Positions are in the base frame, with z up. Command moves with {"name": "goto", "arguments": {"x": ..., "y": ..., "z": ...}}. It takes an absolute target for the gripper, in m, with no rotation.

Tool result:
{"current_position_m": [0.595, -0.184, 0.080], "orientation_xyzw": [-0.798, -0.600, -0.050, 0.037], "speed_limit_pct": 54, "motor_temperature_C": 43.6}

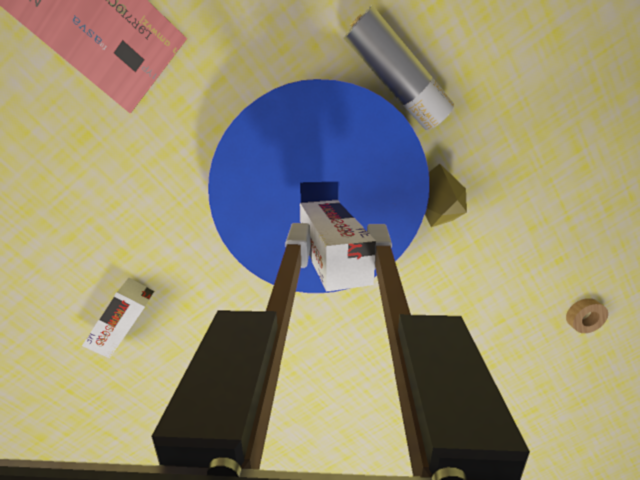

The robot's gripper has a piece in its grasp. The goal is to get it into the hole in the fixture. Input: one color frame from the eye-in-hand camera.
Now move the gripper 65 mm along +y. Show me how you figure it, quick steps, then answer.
Now at [0.595, -0.184, 0.080]
Move by [0.000, 0.065, 0.000]
x: 0.595 + 0.000 = 0.595
y: -0.184 + 0.065 = -0.119
z: 0.080 + 0.000 = 0.080
Answer: {"name": "goto", "arguments": {"x": 0.595, "y": -0.119, "z": 0.080}}

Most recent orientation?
[-0.798, -0.600, -0.050, 0.037]
